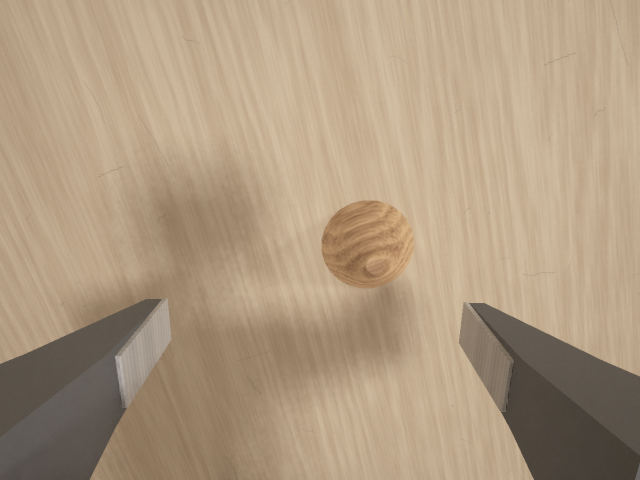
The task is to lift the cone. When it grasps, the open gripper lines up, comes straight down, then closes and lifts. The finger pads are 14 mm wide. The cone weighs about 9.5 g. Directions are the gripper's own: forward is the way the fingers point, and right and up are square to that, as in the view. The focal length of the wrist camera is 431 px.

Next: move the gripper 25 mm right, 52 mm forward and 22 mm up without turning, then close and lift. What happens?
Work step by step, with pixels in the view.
Open fingertips: [269, 211] and [488, 214]
Their height above the table: 20 mm
Way in: clear.
Between the pads: nothing. They close 5 mm to the side of it.
Answer: The fingers miss it, and close on air.
